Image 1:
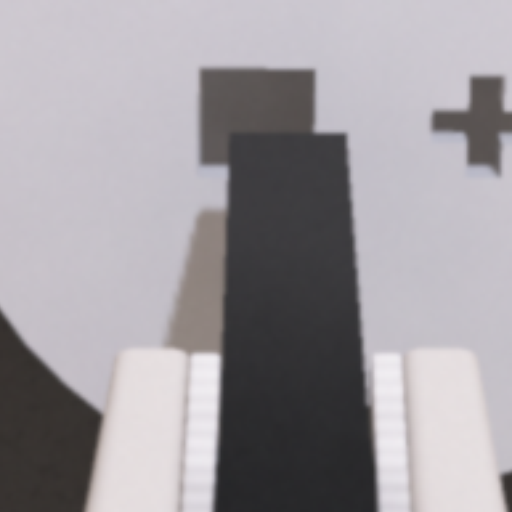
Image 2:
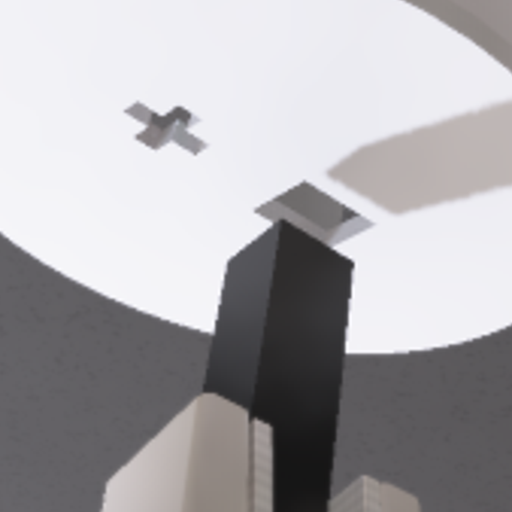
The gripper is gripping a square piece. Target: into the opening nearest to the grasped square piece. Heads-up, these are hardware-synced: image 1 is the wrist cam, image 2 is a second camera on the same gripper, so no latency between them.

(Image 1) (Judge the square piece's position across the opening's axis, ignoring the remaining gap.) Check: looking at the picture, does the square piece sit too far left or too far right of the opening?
Too far right
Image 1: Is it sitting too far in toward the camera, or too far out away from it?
Too far out away from it
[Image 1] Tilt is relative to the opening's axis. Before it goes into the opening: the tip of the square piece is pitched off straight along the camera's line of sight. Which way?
Toward the lens
